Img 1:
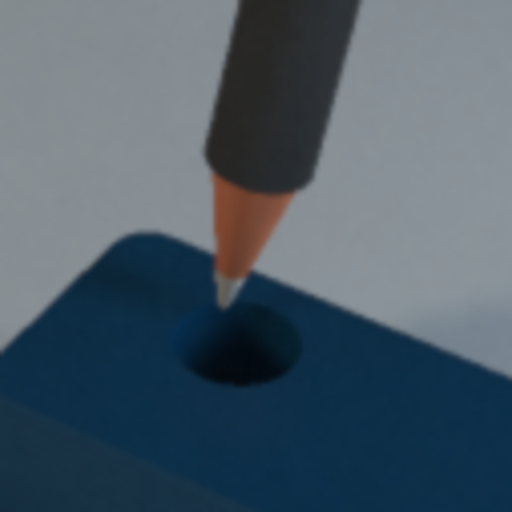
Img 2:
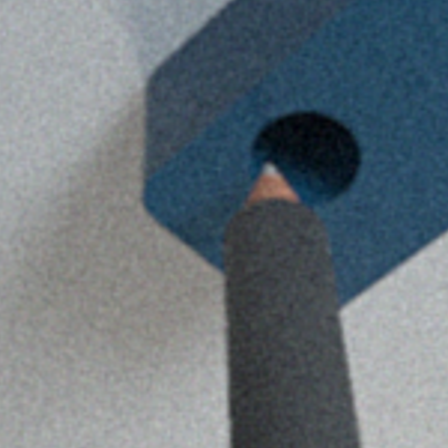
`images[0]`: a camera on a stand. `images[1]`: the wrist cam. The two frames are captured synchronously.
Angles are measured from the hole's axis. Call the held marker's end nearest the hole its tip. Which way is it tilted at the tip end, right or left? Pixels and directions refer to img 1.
left
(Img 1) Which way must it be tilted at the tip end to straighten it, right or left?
right
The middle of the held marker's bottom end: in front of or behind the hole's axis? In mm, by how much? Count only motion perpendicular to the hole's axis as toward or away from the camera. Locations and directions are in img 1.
6.5 mm behind
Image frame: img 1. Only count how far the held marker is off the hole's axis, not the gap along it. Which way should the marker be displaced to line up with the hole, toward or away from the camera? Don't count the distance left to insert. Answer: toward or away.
toward
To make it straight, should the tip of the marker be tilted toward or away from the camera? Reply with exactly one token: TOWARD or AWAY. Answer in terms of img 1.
AWAY
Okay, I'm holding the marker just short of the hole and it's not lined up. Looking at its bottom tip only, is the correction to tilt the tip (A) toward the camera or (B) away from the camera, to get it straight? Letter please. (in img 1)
B
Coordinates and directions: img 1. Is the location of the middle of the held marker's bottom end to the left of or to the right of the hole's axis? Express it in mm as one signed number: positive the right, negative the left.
-2.6
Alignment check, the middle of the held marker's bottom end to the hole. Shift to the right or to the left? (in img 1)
right
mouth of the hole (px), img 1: [236, 342]
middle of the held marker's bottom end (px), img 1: [223, 304]
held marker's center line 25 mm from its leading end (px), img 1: [254, 179]
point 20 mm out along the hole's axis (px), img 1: [244, 245]
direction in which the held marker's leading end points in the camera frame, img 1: [-0.17, 0.73, 0.66]
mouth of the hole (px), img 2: [305, 160]
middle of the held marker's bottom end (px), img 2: [268, 170]
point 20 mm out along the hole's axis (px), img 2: [312, 224]
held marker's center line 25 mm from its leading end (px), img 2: [274, 234]
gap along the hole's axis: 2.4 mm
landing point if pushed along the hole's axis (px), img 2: [268, 162]
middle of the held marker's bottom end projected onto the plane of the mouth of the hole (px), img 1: [222, 315]
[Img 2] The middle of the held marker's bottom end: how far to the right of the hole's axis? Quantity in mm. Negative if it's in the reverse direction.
-7.0
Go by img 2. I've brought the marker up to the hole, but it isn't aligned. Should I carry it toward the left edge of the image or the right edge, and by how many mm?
The right edge, 7.0 mm
